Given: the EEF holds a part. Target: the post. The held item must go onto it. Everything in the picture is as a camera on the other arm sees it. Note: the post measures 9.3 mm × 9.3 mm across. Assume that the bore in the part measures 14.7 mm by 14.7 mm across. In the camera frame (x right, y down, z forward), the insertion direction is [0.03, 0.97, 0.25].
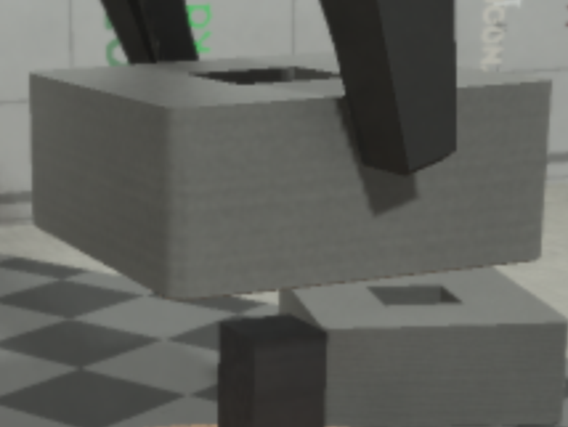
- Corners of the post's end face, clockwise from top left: [218, 321], [288, 313], [327, 332], [254, 341]

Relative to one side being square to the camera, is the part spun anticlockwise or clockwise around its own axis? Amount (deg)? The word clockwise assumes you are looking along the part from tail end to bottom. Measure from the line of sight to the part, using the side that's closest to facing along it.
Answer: Anticlockwise, 28°
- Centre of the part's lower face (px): [266, 240]
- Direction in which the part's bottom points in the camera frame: [0.03, 0.97, 0.25]
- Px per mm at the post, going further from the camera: 2.3

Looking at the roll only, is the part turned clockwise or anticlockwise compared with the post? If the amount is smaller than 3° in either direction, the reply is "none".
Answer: none
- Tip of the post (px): [272, 326]

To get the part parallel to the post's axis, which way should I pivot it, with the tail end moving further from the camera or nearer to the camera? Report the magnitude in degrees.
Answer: 0°
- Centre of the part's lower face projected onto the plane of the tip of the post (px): [265, 323]
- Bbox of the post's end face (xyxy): [218, 313, 327, 341]
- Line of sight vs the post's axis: 74°

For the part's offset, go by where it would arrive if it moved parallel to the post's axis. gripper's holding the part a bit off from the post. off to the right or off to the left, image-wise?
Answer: to the left

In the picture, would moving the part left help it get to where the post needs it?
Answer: No
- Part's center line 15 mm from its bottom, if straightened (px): [268, 113]
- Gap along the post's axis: 10.1 mm
